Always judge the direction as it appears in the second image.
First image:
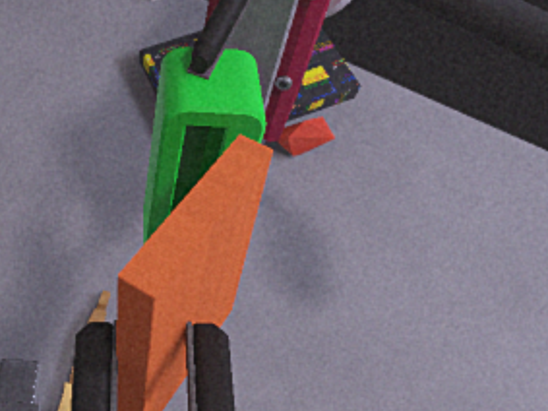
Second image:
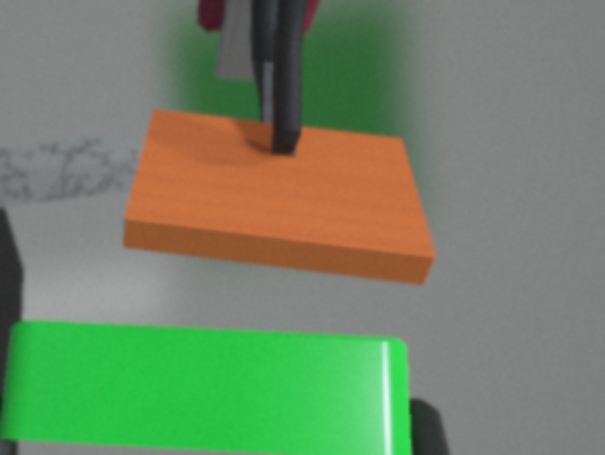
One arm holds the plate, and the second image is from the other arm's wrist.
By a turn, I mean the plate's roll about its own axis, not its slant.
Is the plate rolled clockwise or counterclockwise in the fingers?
Counterclockwise

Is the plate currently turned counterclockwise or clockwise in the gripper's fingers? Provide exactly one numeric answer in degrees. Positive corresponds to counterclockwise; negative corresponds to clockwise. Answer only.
2

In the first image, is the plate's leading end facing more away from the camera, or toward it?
Away
